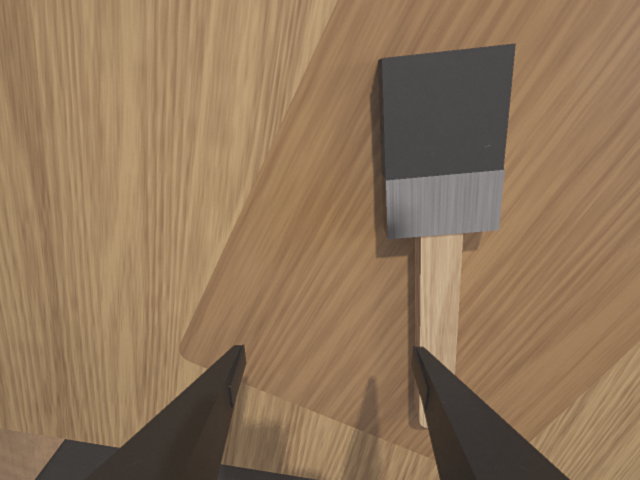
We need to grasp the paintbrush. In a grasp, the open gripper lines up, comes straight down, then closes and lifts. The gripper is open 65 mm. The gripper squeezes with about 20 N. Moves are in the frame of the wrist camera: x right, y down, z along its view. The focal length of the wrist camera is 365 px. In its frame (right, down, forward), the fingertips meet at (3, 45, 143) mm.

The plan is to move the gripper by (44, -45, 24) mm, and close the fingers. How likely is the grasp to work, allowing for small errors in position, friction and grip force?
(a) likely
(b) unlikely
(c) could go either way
a

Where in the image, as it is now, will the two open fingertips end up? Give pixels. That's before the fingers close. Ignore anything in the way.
(351, 238) and (494, 238)

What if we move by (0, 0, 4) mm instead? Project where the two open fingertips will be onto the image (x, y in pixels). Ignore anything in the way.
(248, 351) and (410, 352)

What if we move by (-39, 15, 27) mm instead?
(174, 368) and (313, 369)

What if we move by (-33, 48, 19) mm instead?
(179, 449) and (325, 451)

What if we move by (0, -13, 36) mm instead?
(260, 305) and (393, 306)

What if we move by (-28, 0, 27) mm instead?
(196, 336) and (336, 338)
